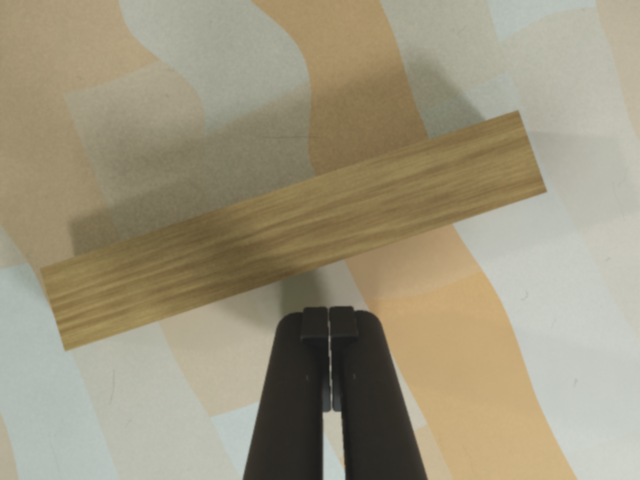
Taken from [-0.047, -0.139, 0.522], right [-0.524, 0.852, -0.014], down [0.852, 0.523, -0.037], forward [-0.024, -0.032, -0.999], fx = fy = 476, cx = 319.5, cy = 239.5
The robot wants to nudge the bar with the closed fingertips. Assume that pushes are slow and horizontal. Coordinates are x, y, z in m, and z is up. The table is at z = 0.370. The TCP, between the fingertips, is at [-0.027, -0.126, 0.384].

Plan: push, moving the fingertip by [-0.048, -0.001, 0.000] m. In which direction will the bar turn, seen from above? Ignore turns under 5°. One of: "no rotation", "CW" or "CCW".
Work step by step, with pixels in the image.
The push goes from [329, 340] to [414, 197].
In the image, it goes mostly up.
The center of mass is at [294, 232].
The push's line passes right of the center of mass.
Pushing up, right of the center of mass, turns it counterclockwise.
Answer: CCW

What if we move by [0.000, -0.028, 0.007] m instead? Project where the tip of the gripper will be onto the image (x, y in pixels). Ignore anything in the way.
[242, 291]
